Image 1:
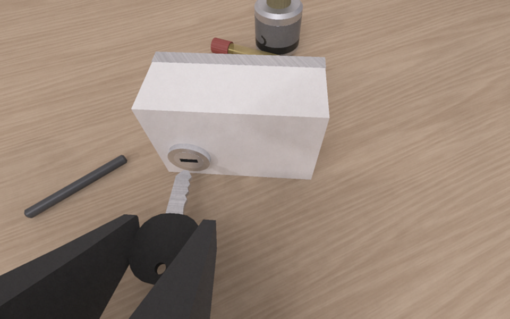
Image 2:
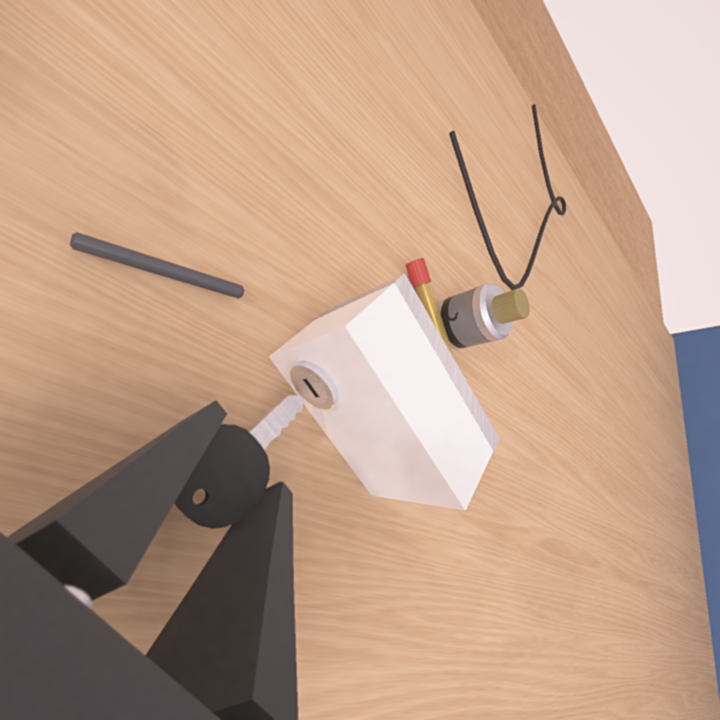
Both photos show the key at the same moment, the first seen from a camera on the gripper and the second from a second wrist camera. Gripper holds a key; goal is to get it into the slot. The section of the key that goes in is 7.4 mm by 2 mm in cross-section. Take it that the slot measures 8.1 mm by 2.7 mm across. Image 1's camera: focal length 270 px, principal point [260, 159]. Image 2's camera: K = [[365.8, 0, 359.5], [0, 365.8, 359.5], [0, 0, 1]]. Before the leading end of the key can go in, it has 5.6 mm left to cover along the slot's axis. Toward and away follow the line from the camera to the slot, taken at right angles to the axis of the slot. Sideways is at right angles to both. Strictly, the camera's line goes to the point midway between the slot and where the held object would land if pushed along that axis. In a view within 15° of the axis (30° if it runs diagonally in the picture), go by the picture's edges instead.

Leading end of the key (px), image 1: [186, 171]
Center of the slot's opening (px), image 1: [188, 160]
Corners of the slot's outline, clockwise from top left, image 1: [179, 158], [197, 159], [198, 162], [180, 161]
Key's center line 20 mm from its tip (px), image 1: [175, 214]
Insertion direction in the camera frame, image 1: [0.07, -0.84, 0.54]
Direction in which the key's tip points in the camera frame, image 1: [0.07, -0.84, 0.54]
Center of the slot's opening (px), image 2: [311, 388]
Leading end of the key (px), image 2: [300, 398]
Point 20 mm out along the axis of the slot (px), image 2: [269, 428]
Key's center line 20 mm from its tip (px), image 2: [256, 441]
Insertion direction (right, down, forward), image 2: [0.56, -0.57, 0.61]
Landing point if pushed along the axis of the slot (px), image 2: [311, 388]
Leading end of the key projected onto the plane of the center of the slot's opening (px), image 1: [189, 160]
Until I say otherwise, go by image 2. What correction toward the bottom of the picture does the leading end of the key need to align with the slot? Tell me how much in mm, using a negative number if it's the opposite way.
-0.1
